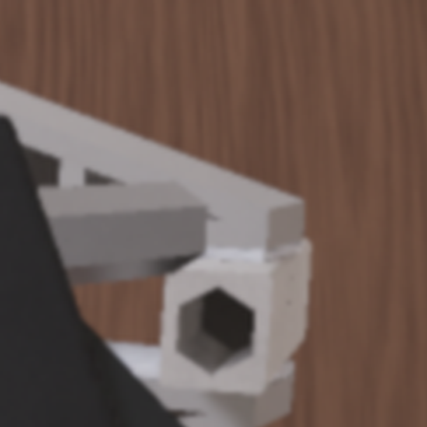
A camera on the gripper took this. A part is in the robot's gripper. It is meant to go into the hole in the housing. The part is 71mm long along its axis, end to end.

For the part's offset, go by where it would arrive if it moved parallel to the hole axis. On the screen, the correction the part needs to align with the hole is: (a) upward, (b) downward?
(b) downward
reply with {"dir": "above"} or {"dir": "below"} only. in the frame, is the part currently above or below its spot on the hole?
{"dir": "above"}
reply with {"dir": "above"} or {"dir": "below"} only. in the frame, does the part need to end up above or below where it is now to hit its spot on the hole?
{"dir": "below"}
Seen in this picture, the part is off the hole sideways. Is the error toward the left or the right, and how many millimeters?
Toward the left, 1.9 mm
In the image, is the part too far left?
Yes
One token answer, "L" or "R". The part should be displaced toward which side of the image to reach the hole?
R
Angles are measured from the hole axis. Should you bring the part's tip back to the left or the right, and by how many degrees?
The left, 28°
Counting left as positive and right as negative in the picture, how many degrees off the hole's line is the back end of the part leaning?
28°
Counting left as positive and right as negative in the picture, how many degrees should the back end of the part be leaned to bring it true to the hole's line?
-28°
